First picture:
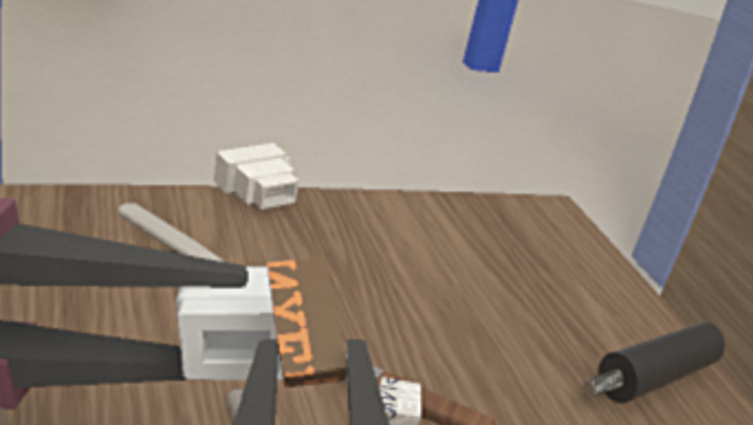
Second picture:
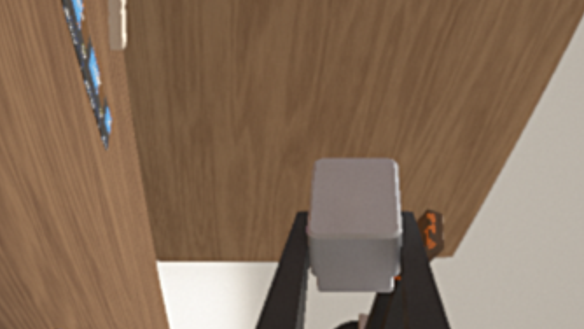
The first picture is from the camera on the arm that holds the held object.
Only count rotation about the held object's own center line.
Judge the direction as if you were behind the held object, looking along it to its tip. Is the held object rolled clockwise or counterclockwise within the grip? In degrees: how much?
1.7 deg clockwise
